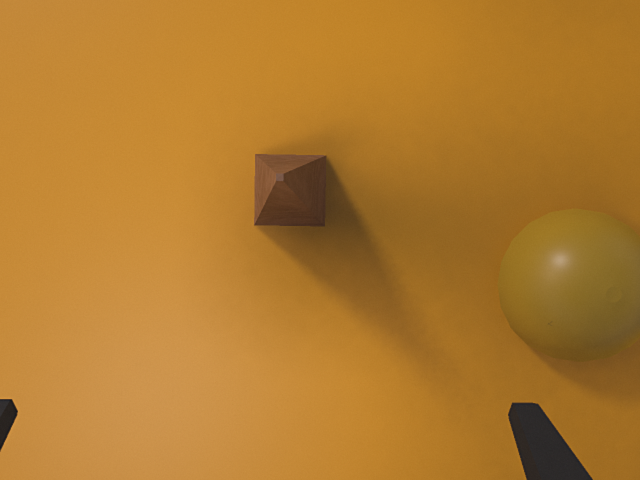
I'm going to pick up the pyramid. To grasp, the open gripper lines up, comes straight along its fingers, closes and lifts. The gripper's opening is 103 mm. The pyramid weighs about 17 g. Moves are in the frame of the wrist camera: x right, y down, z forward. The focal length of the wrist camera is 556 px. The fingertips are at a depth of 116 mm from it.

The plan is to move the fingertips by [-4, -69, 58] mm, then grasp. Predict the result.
The fingers miss it, and close on air.

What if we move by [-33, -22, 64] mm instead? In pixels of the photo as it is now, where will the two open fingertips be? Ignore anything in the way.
[22, 277] and [341, 280]

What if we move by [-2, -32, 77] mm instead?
[130, 246] and [428, 249]

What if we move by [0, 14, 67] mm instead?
[127, 388] and [440, 390]

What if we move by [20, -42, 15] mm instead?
[134, 206] and [572, 211]

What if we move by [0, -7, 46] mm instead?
[101, 334] and [456, 336]

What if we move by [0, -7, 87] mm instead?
[146, 314] and [428, 316]
